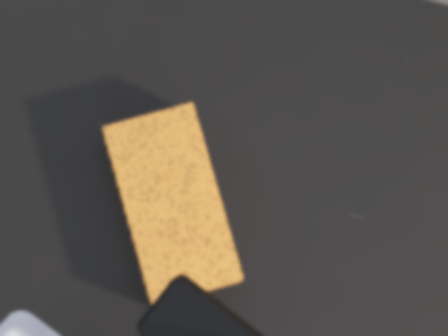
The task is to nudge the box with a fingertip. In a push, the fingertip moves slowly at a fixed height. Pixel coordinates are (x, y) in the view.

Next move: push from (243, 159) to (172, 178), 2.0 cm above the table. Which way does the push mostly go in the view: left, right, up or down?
left

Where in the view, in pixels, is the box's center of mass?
(171, 205)

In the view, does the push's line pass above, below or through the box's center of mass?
Above it

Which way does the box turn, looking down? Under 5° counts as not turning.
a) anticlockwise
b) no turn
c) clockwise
a
